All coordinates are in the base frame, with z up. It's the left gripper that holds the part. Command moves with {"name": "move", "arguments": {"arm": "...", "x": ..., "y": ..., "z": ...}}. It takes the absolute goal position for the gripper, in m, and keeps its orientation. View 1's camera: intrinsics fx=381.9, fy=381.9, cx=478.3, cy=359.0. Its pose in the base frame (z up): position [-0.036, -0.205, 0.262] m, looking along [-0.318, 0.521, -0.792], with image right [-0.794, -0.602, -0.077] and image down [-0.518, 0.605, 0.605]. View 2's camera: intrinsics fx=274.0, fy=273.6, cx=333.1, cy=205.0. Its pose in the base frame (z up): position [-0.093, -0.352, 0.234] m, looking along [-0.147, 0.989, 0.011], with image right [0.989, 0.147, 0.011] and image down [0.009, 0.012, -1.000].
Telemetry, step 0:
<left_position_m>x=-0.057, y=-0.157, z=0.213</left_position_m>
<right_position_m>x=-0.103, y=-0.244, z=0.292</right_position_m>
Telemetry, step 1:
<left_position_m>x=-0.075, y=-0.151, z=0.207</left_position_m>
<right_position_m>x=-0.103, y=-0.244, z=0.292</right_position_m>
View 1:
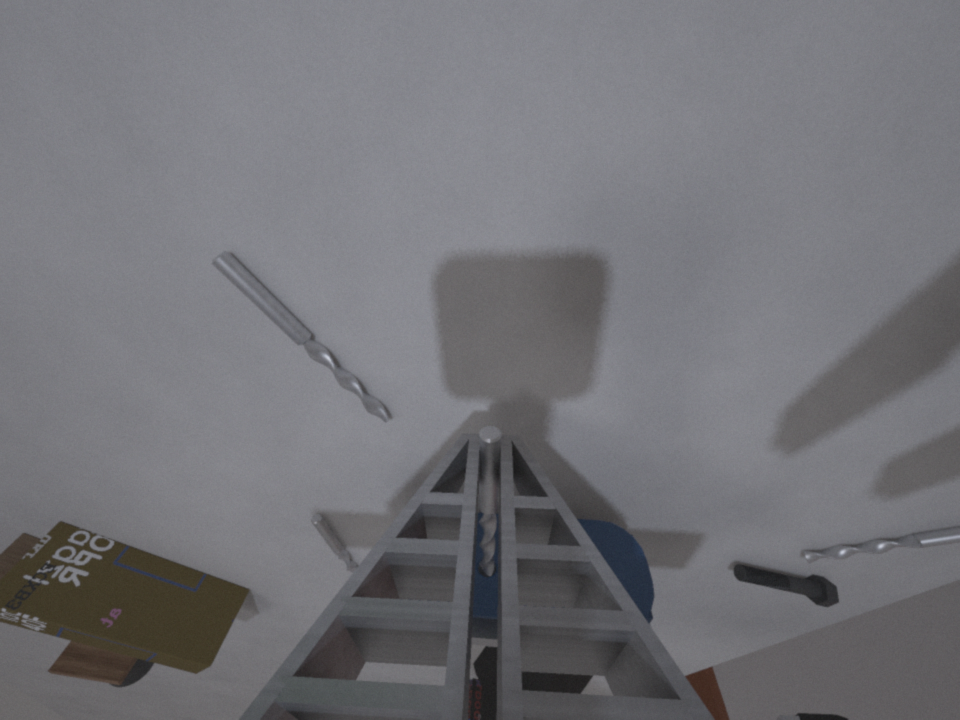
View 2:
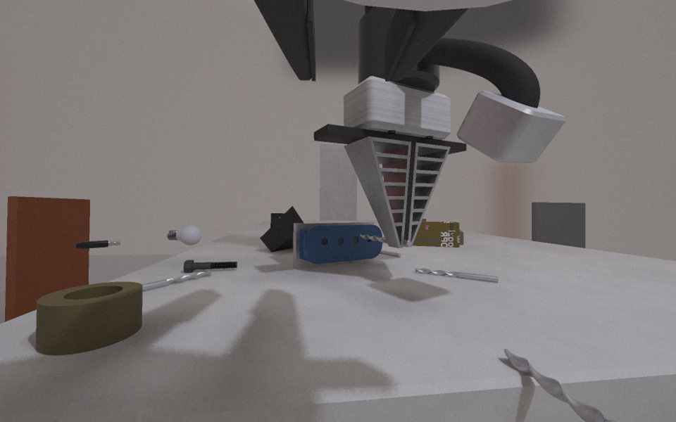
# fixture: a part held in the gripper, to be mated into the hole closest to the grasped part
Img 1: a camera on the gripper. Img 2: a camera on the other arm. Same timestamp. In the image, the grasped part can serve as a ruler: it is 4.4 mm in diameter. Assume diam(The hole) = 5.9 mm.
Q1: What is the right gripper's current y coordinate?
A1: -0.244
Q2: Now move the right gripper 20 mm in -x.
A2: {"name": "move", "arguments": {"arm": "right", "x": -0.123, "y": -0.244, "z": 0.292}}
